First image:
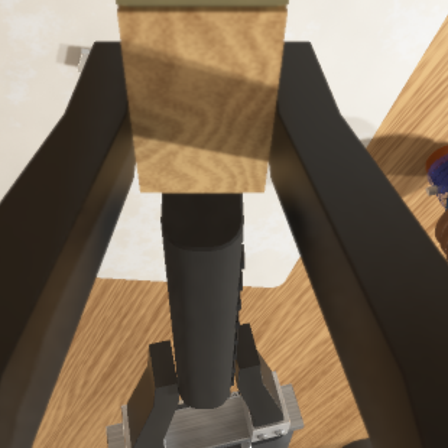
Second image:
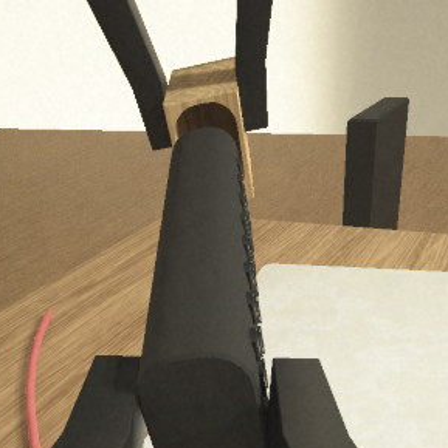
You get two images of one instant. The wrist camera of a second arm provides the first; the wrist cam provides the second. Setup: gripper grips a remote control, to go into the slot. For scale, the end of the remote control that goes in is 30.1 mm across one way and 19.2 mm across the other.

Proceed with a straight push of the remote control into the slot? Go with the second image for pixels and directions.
Yes. It's lined up and straight, so push it straight in.
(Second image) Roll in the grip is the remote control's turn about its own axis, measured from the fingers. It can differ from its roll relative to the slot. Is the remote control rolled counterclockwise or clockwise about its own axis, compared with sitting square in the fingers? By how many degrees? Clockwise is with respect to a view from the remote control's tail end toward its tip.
12° counterclockwise
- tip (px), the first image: [202, 192]
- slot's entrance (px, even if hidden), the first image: [202, 125]
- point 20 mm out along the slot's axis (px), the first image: [202, 181]
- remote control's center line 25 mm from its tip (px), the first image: [202, 246]
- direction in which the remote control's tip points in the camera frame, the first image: [-0.01, -0.70, -0.72]
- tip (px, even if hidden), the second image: [209, 180]
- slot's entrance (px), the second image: [210, 153]
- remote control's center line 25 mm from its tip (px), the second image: [209, 214]
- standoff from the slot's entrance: 24.2 mm
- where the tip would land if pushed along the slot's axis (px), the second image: [210, 153]
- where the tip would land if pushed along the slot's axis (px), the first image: [202, 125]
